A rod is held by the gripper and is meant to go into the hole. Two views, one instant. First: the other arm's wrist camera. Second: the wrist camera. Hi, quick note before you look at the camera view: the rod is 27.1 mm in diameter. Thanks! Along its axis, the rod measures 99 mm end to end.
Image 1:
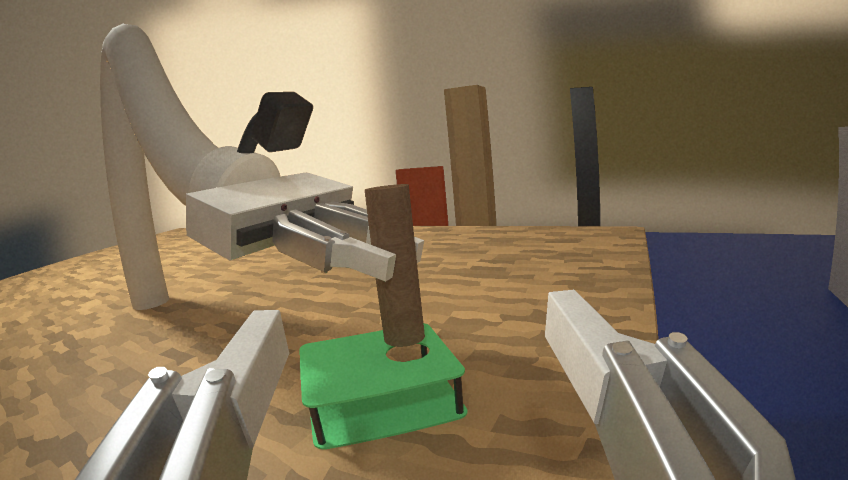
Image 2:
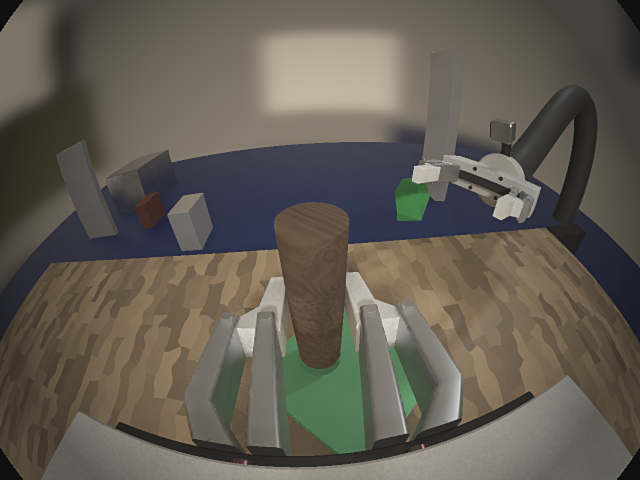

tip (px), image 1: (404, 337)
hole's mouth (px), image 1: (407, 351)
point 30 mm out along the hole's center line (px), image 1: (402, 310)
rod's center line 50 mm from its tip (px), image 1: (395, 265)
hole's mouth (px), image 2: (319, 356)
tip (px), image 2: (319, 350)
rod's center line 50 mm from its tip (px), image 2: (316, 305)
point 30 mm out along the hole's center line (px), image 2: (317, 334)
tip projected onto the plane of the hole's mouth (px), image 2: (320, 357)
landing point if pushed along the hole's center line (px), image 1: (406, 351)
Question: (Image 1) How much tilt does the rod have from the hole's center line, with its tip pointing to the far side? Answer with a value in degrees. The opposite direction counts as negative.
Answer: 0
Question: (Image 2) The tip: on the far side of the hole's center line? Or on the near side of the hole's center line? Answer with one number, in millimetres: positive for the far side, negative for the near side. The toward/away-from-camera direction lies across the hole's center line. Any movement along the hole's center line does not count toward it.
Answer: -1
